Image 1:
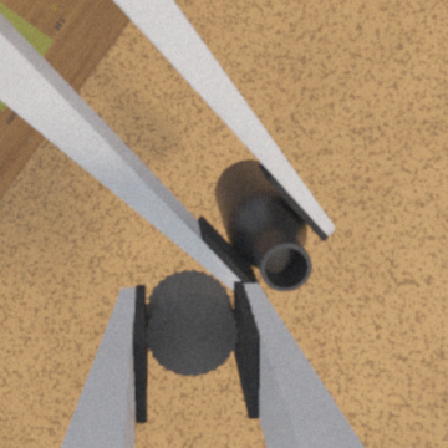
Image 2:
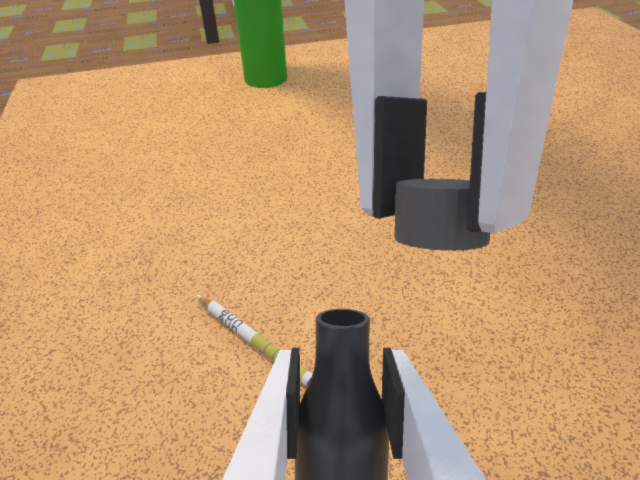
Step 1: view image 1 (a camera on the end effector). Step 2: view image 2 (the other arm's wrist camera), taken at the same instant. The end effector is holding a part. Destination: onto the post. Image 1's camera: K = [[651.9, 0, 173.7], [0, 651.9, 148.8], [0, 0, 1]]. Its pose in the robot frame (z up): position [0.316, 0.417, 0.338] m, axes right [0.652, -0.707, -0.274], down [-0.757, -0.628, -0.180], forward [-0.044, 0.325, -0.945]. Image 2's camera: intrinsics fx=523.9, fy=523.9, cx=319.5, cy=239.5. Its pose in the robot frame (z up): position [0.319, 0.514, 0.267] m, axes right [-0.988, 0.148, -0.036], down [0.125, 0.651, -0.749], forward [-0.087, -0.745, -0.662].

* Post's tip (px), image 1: [286, 268]
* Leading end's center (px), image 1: [189, 309]
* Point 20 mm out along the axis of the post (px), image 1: [303, 303]
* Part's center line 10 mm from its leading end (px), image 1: [191, 331]
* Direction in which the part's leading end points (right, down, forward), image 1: [-0.03, -0.22, 0.98]
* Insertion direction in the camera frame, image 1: [-0.03, -0.22, 0.98]
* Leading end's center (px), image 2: [441, 239]
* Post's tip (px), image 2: [342, 317]
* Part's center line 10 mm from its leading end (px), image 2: [443, 190]
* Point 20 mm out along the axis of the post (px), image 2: [343, 237]
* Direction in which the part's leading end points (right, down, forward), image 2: [0.00, 0.98, 0.22]
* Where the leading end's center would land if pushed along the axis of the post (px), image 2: [435, 348]
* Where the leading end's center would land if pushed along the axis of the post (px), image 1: [184, 267]
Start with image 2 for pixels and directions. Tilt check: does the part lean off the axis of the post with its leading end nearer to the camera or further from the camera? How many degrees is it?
0 degrees
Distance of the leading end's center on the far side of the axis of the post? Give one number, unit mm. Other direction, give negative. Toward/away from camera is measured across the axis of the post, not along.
-15.3
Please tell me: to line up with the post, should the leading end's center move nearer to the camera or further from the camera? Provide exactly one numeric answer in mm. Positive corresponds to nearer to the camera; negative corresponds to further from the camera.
-15.3
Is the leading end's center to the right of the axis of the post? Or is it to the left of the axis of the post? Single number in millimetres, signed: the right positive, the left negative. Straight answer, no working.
21.0
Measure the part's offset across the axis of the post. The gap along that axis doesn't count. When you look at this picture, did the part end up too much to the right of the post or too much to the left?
right
